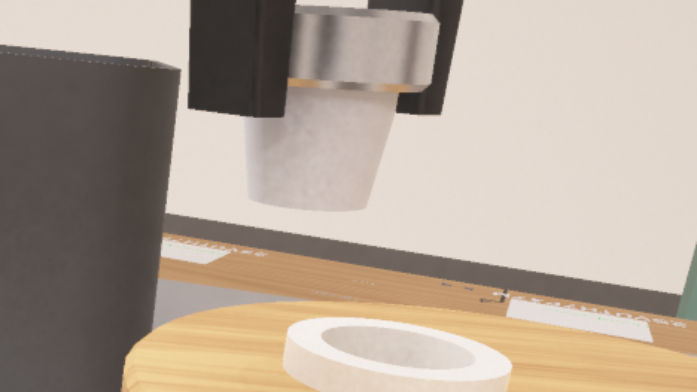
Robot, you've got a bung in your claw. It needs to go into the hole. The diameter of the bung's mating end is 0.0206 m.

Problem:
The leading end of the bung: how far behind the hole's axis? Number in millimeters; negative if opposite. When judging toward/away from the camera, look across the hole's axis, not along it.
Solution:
5.2
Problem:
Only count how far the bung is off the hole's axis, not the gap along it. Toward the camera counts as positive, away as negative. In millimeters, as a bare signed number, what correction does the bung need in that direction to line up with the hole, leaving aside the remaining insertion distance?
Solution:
5.2
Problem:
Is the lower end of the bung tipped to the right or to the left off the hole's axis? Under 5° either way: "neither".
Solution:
neither
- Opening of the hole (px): (397, 346)
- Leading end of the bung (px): (306, 201)
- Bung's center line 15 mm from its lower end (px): (319, 90)
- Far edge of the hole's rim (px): (396, 329)
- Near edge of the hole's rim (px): (398, 365)
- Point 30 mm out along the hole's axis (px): (439, 124)
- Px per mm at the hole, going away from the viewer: 1.7
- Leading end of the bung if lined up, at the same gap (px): (421, 220)
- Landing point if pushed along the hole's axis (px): (288, 321)
